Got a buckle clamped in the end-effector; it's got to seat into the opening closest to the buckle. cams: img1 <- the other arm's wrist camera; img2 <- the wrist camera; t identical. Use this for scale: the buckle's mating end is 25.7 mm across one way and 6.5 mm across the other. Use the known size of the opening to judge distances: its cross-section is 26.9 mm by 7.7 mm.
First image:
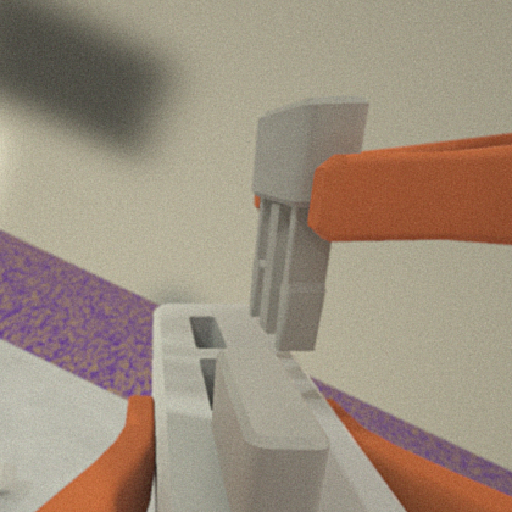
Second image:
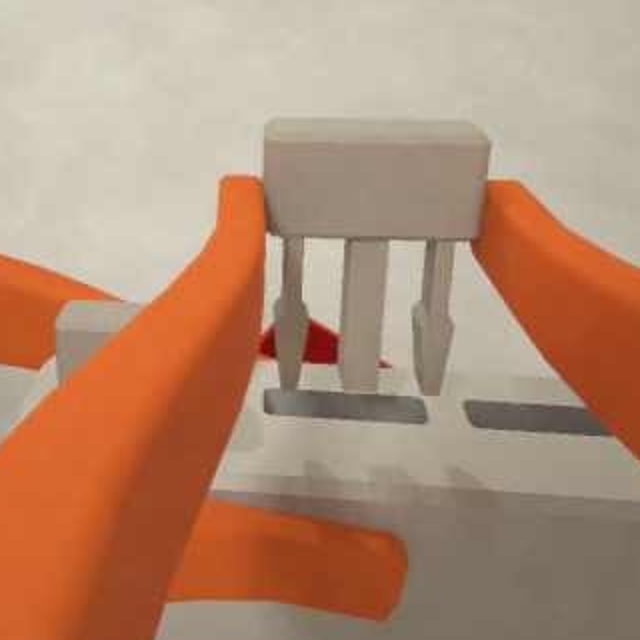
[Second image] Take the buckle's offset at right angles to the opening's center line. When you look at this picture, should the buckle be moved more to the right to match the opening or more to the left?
left

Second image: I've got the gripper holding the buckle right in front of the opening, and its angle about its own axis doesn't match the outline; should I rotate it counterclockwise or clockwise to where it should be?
Rotate it 2° clockwise.

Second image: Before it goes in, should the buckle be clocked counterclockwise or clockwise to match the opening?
clockwise

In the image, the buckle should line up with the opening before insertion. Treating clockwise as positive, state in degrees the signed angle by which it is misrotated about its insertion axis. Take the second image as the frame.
-2°

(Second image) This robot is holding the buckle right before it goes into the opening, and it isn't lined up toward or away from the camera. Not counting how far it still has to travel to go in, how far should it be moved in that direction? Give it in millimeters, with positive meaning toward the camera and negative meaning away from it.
-10.0 mm

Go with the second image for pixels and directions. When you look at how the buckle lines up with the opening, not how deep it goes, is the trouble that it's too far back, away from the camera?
No

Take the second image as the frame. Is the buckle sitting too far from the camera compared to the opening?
No
